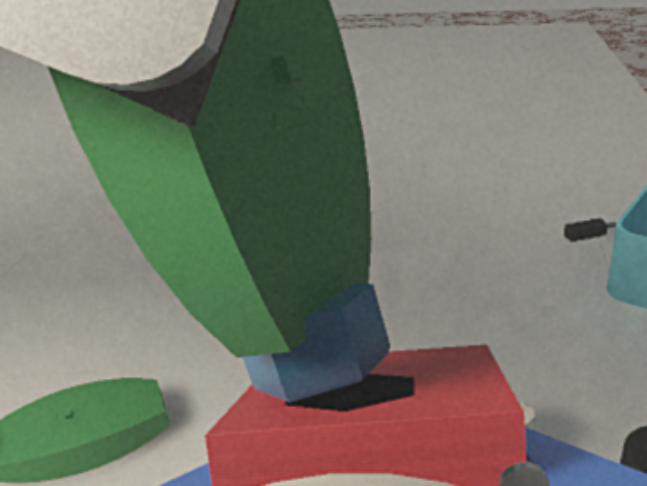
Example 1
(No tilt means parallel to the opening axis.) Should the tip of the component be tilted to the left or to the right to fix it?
The tip should be tilted to the left.
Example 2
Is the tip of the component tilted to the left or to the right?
The tip is tilted to the right.
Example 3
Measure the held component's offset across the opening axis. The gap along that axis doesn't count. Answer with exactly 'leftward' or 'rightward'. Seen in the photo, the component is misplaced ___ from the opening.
leftward
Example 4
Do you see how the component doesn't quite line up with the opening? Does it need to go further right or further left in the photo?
It needs to go further right.
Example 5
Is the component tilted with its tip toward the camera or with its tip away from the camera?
It's tilted 5° with its tip away from the camera.
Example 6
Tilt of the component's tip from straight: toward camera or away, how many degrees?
Away, 5°
